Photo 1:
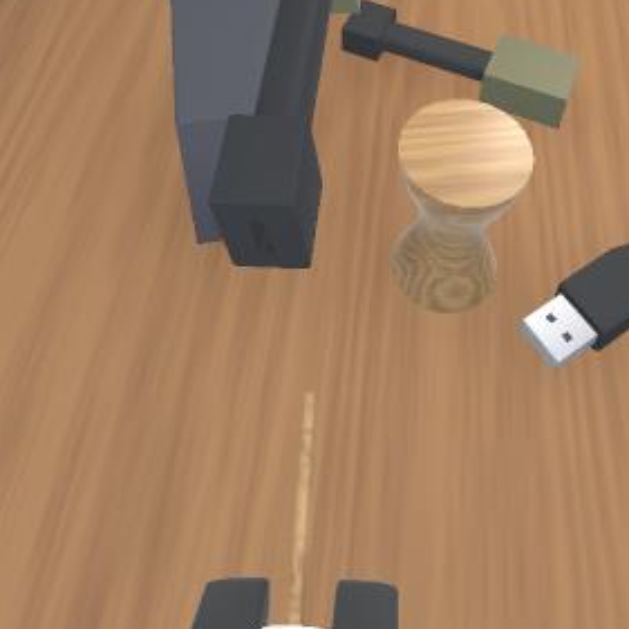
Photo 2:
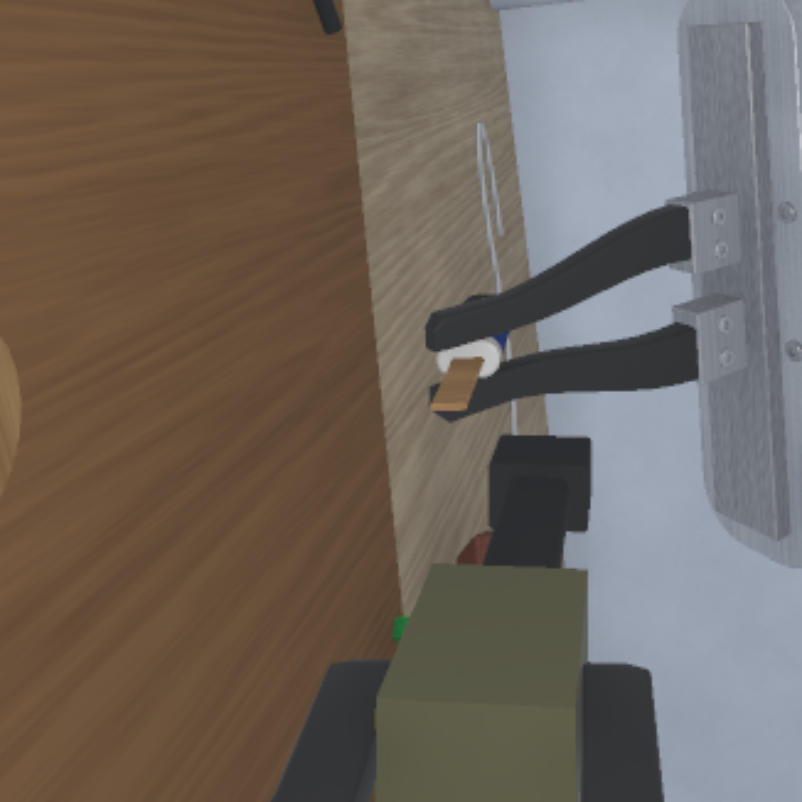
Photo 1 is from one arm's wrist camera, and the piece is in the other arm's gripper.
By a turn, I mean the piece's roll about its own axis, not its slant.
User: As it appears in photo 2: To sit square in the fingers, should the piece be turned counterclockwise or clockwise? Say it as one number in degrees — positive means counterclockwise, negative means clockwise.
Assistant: 0.1
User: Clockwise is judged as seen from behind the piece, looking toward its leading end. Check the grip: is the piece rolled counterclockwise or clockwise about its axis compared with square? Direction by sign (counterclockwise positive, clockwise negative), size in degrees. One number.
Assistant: -0.1
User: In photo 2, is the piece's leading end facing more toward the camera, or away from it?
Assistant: Away
